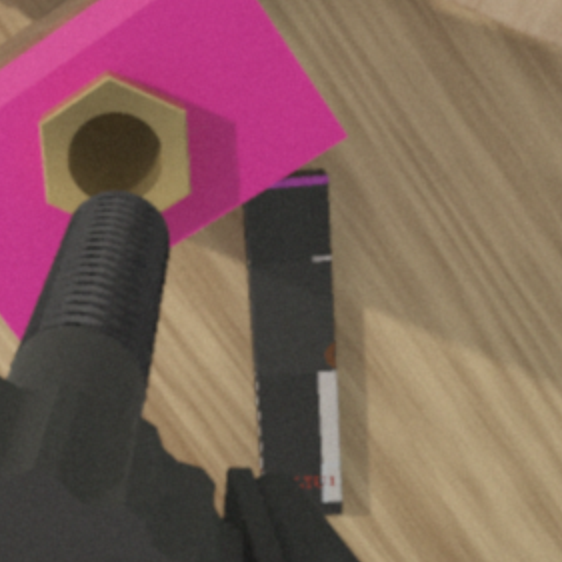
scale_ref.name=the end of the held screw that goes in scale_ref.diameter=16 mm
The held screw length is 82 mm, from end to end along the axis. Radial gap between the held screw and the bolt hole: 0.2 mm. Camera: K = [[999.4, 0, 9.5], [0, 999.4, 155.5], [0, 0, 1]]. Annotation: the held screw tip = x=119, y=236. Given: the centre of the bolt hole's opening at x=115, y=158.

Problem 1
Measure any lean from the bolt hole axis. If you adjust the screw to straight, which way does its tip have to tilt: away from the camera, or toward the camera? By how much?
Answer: Away from the camera, 4 degrees
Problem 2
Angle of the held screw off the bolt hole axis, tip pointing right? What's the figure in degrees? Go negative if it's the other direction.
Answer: 7
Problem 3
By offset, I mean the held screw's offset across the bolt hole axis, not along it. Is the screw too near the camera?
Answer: No
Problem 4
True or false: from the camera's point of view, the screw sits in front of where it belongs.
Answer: False
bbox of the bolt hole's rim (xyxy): [67, 112, 163, 204]
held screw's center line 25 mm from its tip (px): x=97, y=315
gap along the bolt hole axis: 0.021 m
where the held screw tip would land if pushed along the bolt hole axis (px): x=117, y=195
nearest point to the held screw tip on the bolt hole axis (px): x=116, y=196
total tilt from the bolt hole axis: 8 degrees
